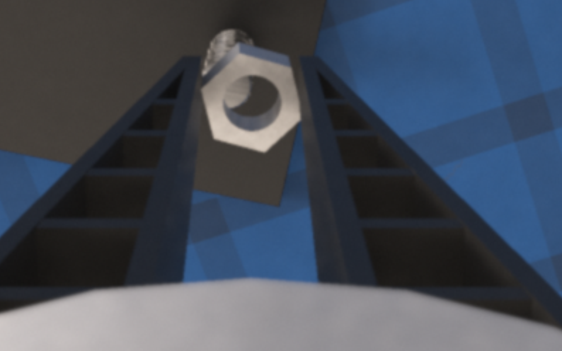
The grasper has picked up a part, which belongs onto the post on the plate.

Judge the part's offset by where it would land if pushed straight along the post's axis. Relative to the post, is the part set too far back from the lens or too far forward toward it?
Too far forward toward the lens, 2.2 mm.

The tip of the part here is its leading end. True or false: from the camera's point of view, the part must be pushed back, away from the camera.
True

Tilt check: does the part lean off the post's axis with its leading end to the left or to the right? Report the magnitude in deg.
left, 4°

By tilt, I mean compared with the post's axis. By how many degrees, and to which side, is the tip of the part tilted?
4° to the left

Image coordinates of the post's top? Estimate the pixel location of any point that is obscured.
(226, 85)

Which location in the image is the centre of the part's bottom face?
(250, 90)

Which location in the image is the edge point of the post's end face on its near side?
(230, 61)

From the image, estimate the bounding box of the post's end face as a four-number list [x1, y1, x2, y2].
[200, 60, 251, 109]

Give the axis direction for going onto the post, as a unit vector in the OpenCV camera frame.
[0.04, -0.28, 0.96]

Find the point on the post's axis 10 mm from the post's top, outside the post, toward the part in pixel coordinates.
(222, 104)

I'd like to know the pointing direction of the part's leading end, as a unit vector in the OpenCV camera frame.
[-0.03, -0.27, 0.96]

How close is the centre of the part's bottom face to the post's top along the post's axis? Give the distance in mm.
7.8 mm

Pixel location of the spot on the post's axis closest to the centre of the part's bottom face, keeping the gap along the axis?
(223, 100)

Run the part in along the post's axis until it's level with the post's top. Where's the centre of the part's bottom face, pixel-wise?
(252, 75)
